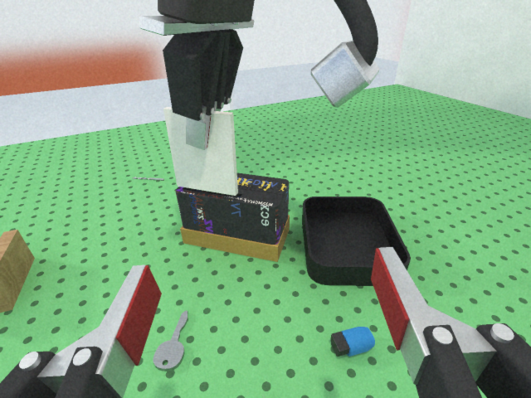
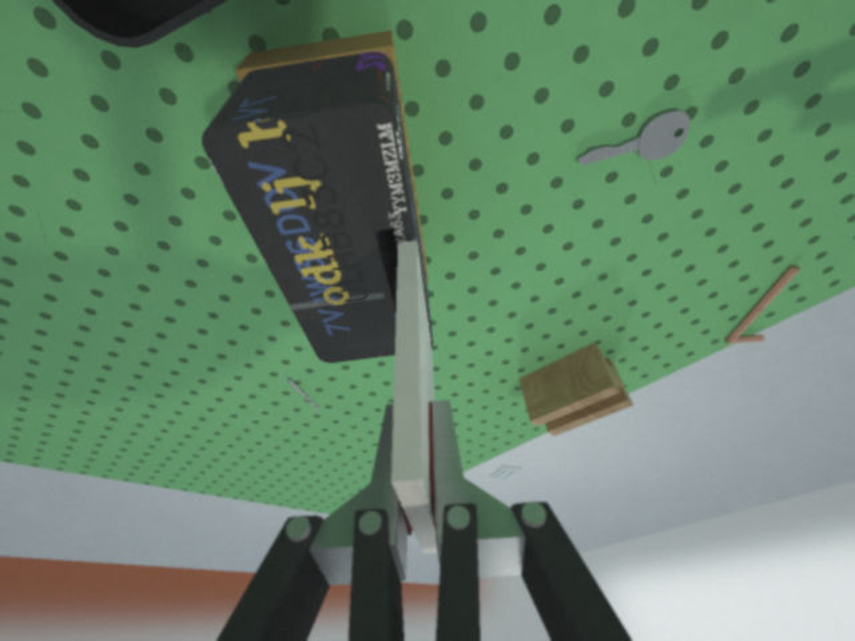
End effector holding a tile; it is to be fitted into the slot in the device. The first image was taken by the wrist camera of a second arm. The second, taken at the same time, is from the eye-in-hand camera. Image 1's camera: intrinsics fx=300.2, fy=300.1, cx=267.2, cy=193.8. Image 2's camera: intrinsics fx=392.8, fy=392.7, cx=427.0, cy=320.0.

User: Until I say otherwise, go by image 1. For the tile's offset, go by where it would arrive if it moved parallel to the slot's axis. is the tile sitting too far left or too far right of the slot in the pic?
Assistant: too far left

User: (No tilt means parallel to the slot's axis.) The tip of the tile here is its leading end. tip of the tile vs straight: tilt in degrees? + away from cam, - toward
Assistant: -2°

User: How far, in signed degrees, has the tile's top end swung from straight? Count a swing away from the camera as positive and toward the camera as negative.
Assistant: +2°

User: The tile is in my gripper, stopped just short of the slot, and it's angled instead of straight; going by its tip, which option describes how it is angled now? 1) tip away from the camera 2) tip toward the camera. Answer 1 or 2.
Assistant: 2

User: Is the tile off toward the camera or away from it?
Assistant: toward

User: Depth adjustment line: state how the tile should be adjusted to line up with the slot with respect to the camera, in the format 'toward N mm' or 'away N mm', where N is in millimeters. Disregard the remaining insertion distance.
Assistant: away 5.1 mm

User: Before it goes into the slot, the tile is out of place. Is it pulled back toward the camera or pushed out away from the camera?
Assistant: Pulled back
